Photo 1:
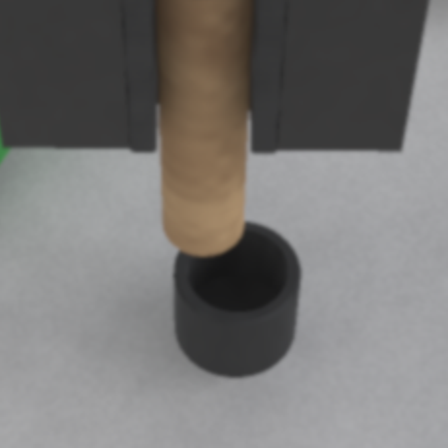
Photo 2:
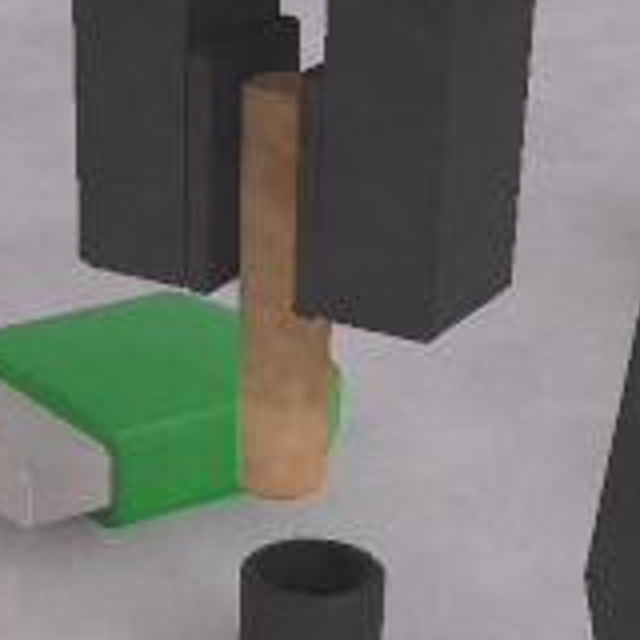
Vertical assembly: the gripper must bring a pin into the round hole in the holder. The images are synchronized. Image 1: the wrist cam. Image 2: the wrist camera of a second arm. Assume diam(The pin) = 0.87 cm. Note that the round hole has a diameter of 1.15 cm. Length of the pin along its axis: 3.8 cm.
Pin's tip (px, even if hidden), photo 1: [203, 226]
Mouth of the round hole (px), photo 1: [237, 269]
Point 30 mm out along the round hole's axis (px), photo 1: [245, 88]
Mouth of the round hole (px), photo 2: [312, 568]
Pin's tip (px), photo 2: [280, 484]
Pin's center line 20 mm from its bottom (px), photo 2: [285, 285]
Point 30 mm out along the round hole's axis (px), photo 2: [323, 273]
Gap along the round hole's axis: 8 mm
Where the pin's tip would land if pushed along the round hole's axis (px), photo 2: [278, 559]
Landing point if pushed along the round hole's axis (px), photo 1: [202, 269]

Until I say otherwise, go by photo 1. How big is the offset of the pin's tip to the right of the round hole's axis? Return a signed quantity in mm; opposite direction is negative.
-4

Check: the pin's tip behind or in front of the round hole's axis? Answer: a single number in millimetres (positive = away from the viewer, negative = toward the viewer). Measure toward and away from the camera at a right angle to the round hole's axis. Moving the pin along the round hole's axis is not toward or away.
0
